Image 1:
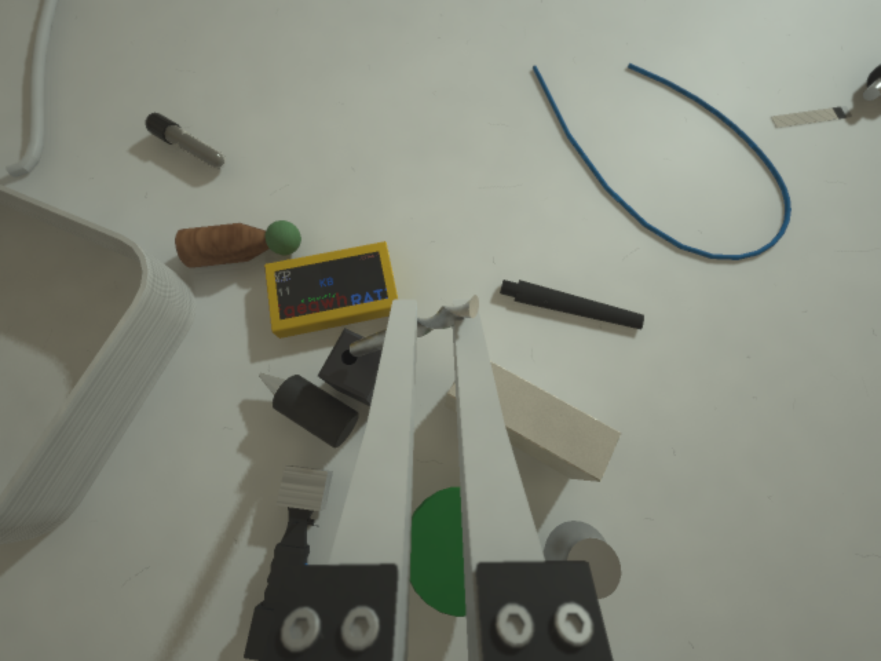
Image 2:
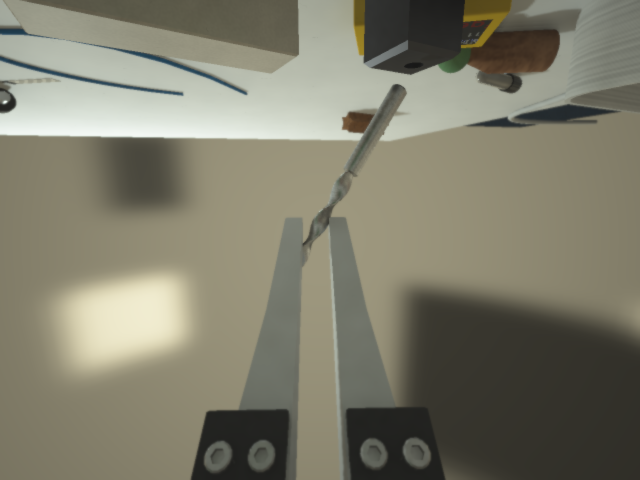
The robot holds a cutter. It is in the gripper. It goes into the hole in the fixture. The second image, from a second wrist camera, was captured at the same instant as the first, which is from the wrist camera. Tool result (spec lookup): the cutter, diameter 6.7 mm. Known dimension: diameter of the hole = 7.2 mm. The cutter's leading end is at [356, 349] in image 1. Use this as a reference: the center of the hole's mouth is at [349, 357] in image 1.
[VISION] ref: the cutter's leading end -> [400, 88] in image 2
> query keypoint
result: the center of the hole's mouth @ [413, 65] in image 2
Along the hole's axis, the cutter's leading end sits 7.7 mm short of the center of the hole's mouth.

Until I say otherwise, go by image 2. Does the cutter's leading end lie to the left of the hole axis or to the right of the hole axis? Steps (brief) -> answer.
Leading end at [400, 88], hole at [413, 65]
Gap along the axis ≈ 7.7 mm
Pushed straight in, it lands at [401, 66]
Its miss has a component of 12.7 px left
Scale that way ≈ 2.72 px/mm
Offset = 12.7 / 2.72 = 4.7 mm
Final answer: Left
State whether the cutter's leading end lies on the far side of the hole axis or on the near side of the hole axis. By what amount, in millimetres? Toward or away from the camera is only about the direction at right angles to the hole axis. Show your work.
Image 2: leading end at [400, 88], hole at [413, 65]
Image 1: leading end at [356, 349], hole at [349, 357]
Let g be the gap along the axis, d the offset away from image 2's camera, and s the offset to the right in image 2
s ≈ -4.7 mm
In image 2 it looks 7.5 mm out along the axis: 0.96 g + 0.28 d = 7.5
In image 1 it looks 0.8 mm out along the axis: 0.31 g + 0.87 d + 0.39 s = 0.8
Solving: g = 7.7 mm, d = 0.3 mm
Final answer: Far side, 0.3 mm
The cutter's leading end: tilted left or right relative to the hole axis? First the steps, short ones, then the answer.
Leading end at [400, 88]
50 mm back along its center line: [334, 199]
If it were straight, that would be at [394, 215]
The difference has a component of 57.1 px left
At about 2.41 px/mm, that's 57.1 / 2.41 = 23.7 mm
Its back end leans asin(23.7 / 50) = 28° that way, so its leading end points right
Final answer: Right
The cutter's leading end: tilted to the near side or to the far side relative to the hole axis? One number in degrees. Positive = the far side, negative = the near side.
15
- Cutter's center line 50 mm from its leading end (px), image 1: [411, 329]
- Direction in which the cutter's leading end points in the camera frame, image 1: [-0.53, 0.17, 0.83]
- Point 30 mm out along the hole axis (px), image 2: [409, 147]
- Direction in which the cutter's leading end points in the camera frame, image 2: [0.51, -0.86, -0.09]
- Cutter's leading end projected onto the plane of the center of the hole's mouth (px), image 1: [359, 353]
